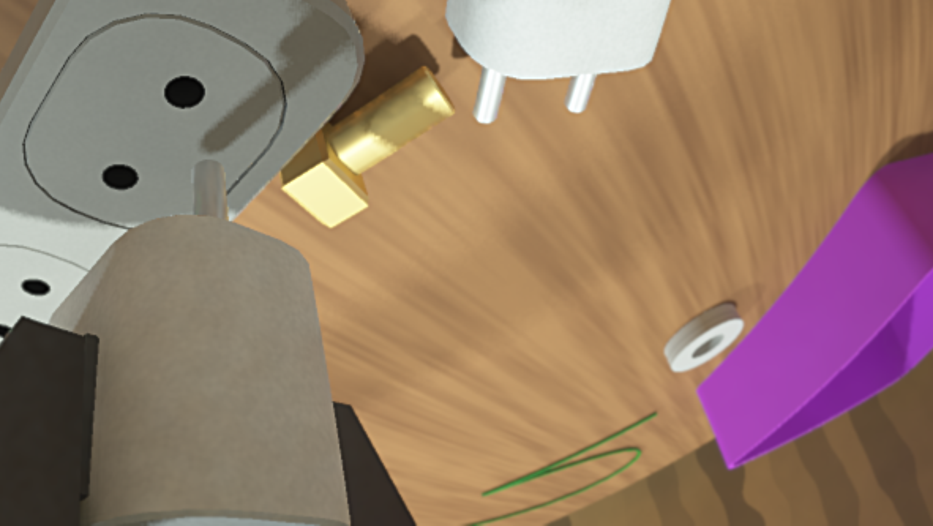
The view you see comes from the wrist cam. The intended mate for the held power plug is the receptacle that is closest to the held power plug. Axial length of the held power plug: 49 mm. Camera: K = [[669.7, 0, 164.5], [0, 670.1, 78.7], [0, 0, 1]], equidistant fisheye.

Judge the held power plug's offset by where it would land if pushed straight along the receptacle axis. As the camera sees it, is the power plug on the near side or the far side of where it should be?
the far side

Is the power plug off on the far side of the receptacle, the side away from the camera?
Yes

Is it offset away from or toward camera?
Away

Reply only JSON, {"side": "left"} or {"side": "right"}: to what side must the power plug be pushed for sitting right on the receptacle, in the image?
{"side": "left"}

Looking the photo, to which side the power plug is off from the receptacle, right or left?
Right
